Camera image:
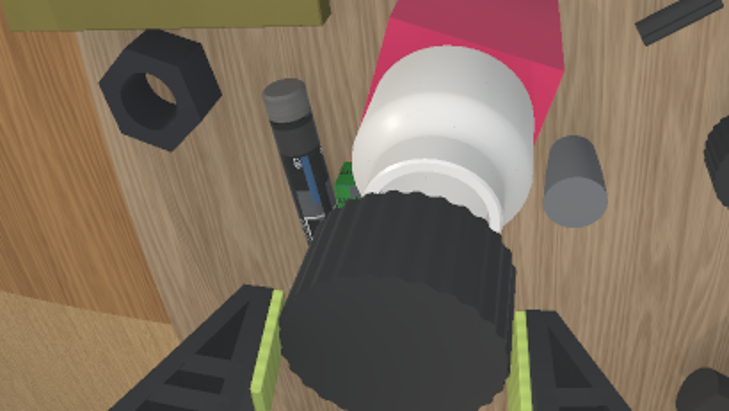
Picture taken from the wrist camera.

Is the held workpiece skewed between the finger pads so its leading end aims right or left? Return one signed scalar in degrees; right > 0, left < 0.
6

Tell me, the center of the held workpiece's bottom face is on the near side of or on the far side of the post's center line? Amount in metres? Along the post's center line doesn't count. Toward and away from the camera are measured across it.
0.0096 m to the near side

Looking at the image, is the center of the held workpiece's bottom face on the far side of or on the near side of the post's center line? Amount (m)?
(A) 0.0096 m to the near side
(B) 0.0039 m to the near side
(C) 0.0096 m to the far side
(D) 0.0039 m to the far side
A
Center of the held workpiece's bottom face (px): (411,272)
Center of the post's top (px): (430,219)

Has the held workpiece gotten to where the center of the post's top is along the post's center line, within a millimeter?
No
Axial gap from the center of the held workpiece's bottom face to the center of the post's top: 0.0266 m
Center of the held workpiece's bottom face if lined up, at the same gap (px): (410,311)
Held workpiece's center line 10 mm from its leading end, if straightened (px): (401,314)
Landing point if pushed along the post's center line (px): (432,181)
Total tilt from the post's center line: 0°
